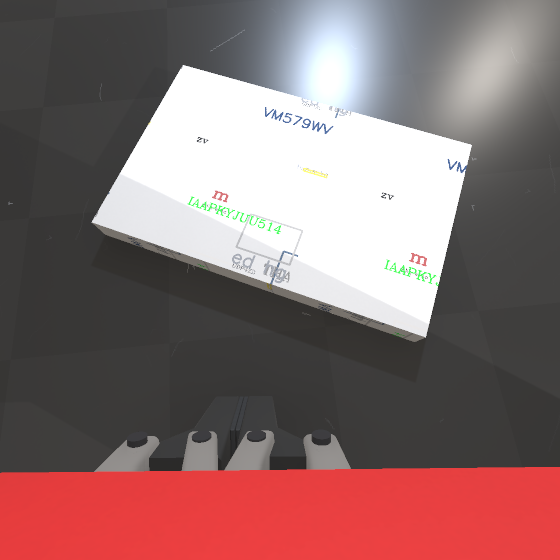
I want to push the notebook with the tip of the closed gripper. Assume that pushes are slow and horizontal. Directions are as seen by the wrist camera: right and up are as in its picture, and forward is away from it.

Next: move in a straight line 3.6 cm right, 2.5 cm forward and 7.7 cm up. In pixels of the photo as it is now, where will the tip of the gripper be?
[342, 199]

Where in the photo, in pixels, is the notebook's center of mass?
[287, 190]

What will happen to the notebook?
It slides, and turns counterclockwise by about 30° (seen from above).
